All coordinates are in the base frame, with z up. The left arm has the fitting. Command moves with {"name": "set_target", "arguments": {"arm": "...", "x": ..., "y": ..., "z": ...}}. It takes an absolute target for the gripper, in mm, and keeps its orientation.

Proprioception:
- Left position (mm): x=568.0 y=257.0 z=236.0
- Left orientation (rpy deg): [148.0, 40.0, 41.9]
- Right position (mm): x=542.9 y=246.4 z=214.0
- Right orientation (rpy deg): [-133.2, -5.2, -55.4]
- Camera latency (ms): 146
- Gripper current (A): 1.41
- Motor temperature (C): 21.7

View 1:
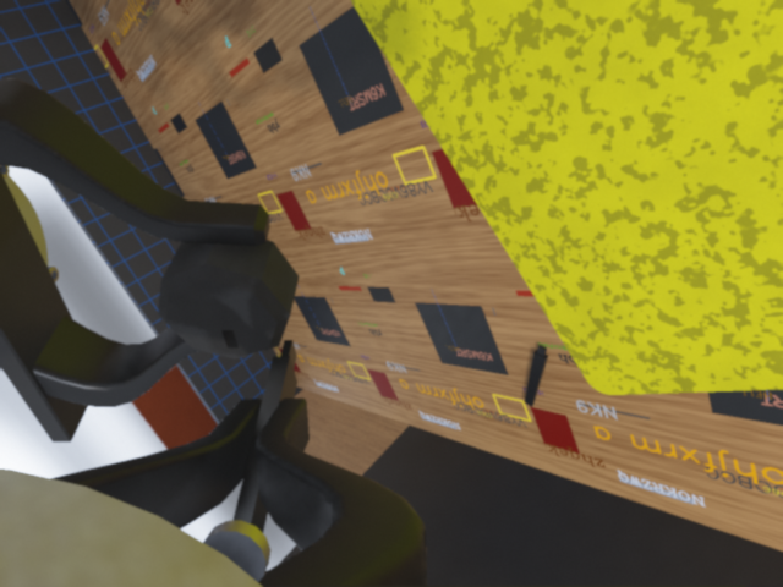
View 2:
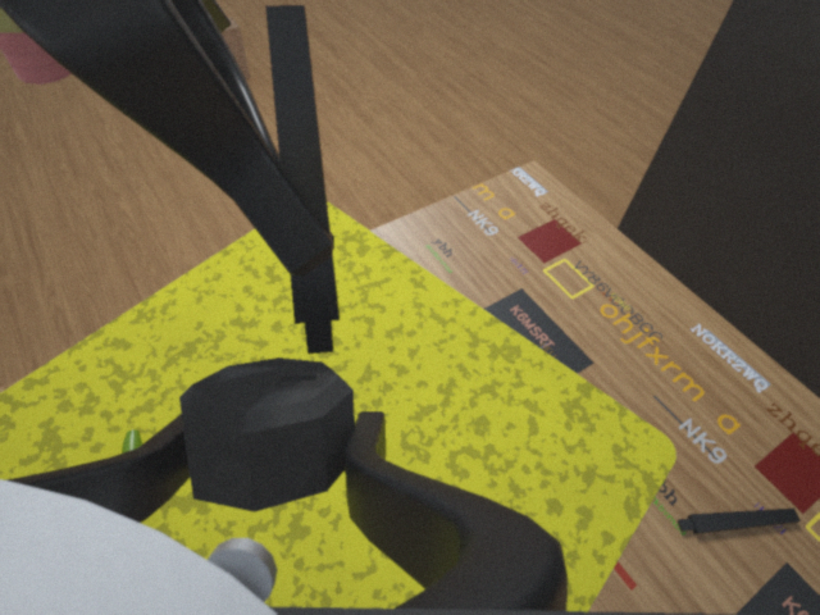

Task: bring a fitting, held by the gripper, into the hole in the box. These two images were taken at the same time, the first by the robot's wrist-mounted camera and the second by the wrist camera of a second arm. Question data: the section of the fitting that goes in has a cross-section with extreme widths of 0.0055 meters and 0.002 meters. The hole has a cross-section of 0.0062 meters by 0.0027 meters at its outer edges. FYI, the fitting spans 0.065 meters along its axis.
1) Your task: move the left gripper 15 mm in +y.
{"name": "set_target", "arguments": {"arm": "left", "x": 568.0, "y": 272.0, "z": 236.0}}
